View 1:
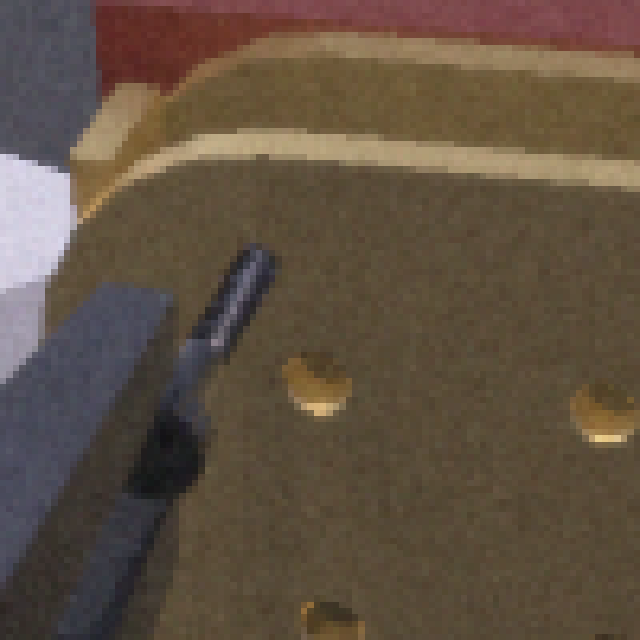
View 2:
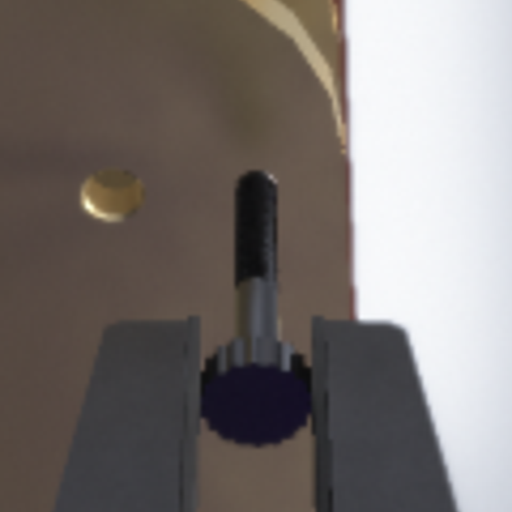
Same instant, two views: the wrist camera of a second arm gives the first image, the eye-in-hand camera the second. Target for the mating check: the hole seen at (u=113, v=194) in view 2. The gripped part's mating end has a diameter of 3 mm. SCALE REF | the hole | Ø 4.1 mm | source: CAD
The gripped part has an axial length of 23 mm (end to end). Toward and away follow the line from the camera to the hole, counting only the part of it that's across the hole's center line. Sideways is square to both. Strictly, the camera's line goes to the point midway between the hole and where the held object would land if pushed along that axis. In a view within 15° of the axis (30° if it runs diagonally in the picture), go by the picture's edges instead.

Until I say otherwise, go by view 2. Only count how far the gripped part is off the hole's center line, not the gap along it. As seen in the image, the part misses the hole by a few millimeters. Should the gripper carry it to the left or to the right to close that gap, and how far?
To the left, 10.2 mm
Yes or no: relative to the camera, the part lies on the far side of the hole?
No
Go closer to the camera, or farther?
Farther.
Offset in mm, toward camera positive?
3.6 mm
